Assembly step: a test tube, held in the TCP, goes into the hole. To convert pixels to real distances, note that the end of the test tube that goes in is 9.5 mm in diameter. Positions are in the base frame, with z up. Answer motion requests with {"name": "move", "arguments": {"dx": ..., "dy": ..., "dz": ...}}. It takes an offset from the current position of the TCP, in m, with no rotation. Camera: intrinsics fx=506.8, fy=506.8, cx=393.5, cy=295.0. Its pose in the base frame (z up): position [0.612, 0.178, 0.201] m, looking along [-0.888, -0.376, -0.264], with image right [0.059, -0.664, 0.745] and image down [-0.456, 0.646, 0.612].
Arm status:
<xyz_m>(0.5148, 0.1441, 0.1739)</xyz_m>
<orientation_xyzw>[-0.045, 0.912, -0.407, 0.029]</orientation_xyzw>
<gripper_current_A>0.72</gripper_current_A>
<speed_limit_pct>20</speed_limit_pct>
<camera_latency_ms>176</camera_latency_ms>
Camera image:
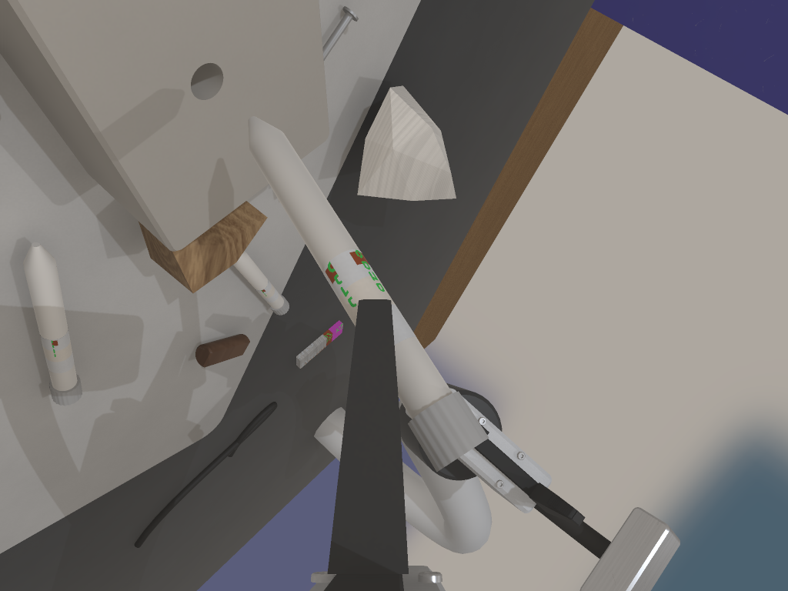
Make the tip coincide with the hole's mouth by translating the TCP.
{"name": "move", "arguments": {"dx": -0.0015, "dy": -0.0016, "dz": -0.0200}}
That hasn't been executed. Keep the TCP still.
{"name": "move", "arguments": {"dx": 0.0000, "dy": 0.0000, "dz": 0.0000}}
